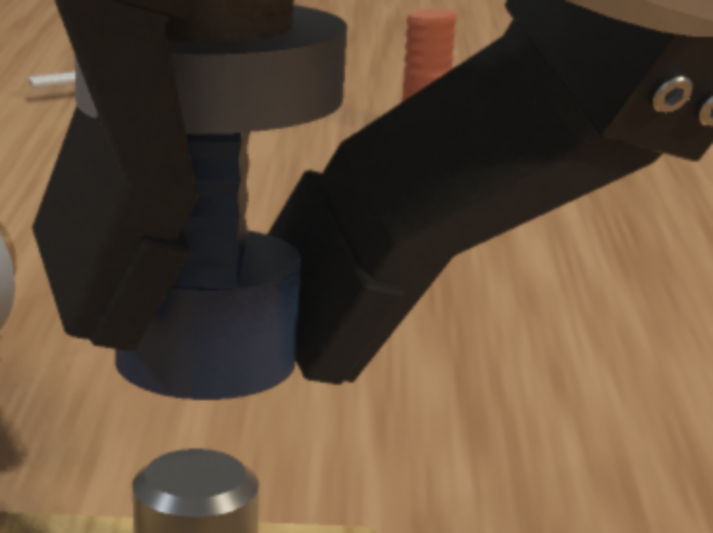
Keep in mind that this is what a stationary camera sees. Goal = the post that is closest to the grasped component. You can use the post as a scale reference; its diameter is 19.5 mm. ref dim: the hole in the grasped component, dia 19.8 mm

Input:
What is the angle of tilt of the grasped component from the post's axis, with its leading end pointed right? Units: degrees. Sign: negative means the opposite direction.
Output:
-1
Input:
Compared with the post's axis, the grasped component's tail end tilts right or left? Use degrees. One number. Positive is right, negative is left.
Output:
1
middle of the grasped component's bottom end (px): x=204, y=362
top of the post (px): x=195, y=472
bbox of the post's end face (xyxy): [144, 448, 245, 497]
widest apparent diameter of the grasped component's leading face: 180 px
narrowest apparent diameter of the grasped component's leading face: 73 px
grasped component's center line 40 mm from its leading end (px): x=208, y=88
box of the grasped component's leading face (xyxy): [114, 328, 294, 401]
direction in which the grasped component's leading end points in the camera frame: [0.02, 0.88, 0.47]
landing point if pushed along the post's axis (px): x=205, y=475
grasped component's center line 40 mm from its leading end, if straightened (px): x=203, y=89
